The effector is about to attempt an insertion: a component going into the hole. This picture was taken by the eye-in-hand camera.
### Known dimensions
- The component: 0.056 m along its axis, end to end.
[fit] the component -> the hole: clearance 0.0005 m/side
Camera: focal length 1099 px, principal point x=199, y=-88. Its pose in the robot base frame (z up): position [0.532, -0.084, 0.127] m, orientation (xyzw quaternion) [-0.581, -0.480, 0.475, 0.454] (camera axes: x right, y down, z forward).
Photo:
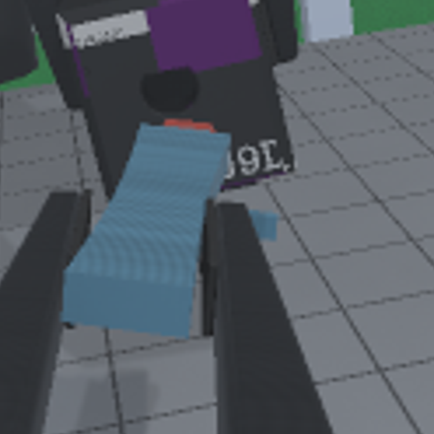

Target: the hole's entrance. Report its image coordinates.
x=169, y=88
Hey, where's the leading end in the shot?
x=188, y=135
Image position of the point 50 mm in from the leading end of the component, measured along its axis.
x=136, y=279
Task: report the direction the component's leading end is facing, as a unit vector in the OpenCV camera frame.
[0.11, -0.12, 0.99]
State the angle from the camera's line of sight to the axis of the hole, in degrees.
20 deg
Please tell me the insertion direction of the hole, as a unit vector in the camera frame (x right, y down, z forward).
[-0.01, -0.20, 0.98]
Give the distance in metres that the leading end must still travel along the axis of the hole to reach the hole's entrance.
0.0158 m
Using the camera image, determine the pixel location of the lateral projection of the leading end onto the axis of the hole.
x=168, y=124
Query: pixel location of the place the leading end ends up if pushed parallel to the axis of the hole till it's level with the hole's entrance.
x=188, y=99
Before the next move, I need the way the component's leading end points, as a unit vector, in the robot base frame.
[-0.98, 0.19, -0.03]
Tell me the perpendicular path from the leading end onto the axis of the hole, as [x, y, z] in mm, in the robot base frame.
[-0.1, -2.9, 2.2]
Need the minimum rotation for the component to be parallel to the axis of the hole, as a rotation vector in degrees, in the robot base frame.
[1, 5, 6]
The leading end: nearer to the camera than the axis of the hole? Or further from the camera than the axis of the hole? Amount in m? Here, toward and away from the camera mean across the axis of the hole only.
further, 0.0018 m
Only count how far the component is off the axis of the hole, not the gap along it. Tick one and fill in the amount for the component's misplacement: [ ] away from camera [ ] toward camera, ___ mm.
Away from camera, 1.8 mm
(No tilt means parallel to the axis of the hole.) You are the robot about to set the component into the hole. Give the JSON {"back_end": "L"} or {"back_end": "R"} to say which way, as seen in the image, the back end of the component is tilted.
{"back_end": "L"}
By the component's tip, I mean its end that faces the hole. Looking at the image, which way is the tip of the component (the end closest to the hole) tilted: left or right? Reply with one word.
right
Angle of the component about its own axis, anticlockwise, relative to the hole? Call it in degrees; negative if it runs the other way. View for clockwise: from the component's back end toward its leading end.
-18
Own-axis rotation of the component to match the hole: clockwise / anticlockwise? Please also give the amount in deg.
anticlockwise, 18 deg
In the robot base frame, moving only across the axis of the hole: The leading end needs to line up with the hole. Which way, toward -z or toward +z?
+z
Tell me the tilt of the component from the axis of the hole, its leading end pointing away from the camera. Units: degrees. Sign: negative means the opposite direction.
4
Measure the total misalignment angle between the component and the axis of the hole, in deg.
8 deg
